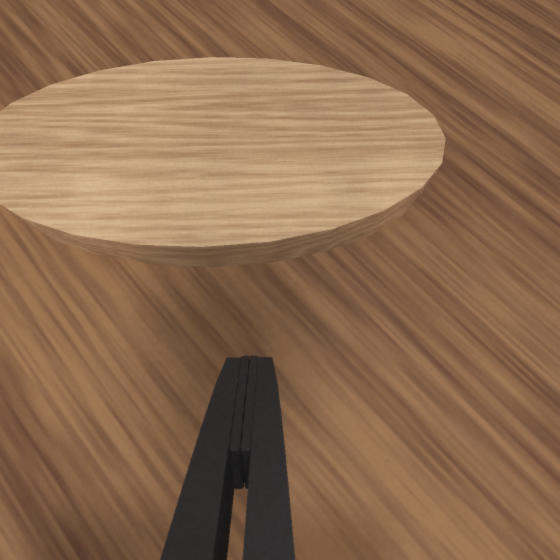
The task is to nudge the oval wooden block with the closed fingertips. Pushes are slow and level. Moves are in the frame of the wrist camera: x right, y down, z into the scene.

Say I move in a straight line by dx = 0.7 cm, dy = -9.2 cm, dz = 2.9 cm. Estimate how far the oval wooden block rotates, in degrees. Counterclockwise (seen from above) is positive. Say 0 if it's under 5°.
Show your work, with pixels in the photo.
The push goes from (251, 373) to (275, 120).
In the photo, it goes mostly up.
The center of mass is at (211, 160).
The push's line passes right of the center of mass.
Pushing up, right of the center of mass, turns it counterclockwise.
Answer: 34
